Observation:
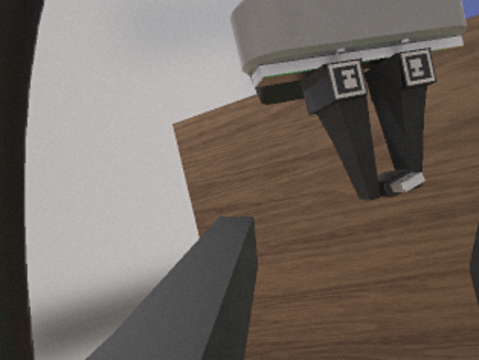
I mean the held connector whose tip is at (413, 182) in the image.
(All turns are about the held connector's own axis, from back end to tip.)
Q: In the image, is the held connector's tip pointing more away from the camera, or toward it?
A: toward
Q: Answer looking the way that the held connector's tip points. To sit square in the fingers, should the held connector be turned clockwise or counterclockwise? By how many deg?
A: counterclockwise, 13 degrees
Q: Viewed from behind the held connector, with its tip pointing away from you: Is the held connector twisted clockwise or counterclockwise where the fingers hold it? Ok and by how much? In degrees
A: clockwise, 13 degrees
